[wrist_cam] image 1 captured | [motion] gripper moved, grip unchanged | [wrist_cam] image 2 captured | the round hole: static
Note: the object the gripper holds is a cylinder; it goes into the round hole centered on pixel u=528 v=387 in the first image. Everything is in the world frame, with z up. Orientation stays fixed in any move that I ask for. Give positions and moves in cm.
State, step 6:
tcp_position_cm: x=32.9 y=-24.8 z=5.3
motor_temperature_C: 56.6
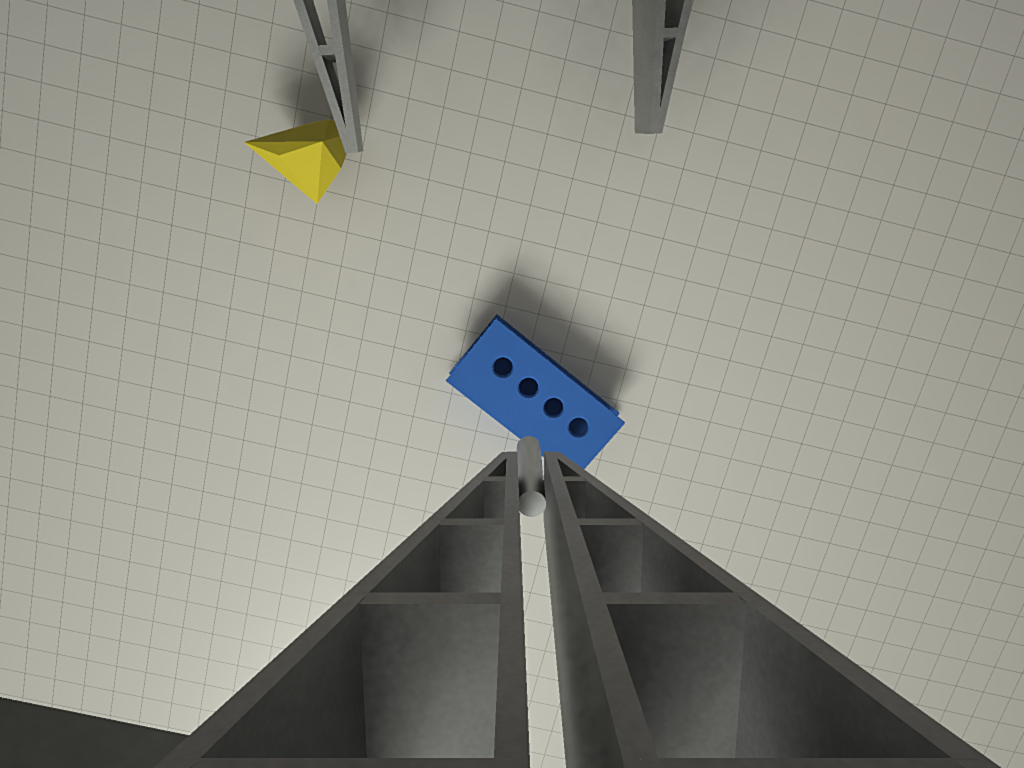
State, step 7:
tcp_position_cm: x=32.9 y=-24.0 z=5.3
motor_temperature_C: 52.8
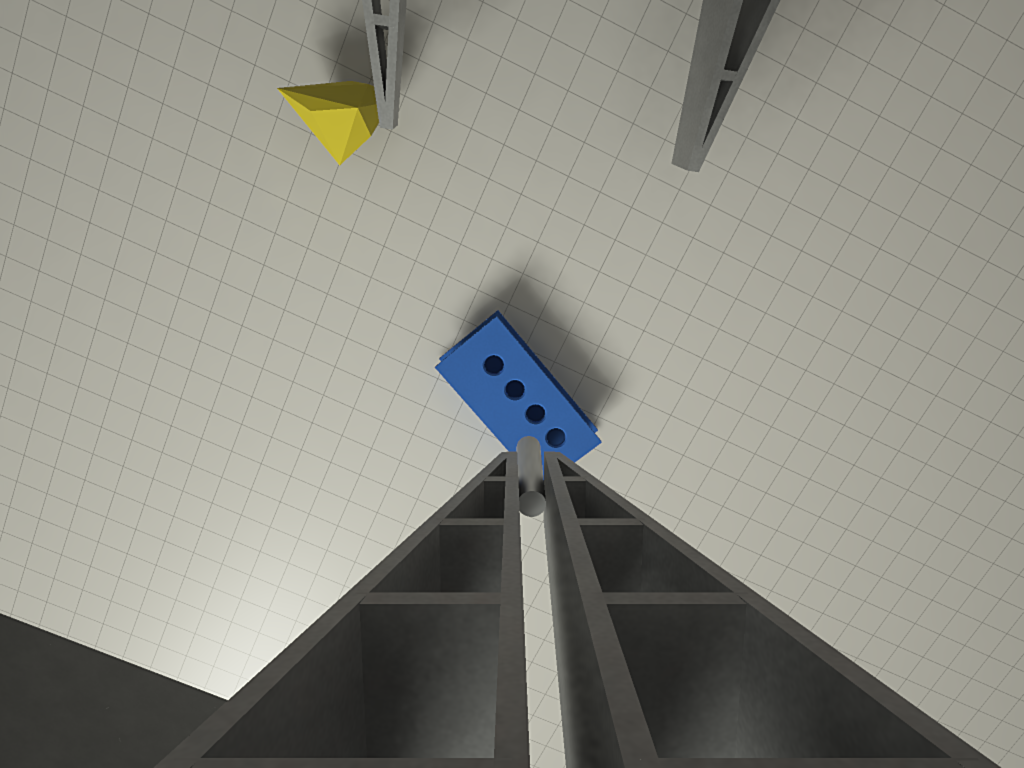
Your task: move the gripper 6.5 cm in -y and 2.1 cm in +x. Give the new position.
x=35.0 y=-30.5 z=5.3
